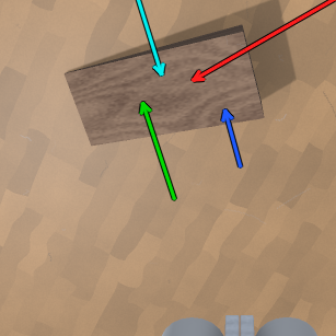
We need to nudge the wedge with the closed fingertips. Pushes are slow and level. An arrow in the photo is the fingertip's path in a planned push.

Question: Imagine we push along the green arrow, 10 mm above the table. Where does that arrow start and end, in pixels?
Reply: From (174, 198) to (142, 103)

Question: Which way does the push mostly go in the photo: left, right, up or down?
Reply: up

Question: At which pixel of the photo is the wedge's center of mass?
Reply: (186, 84)

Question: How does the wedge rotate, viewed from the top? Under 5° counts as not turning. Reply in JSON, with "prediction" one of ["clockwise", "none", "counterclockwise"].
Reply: {"prediction": "clockwise"}
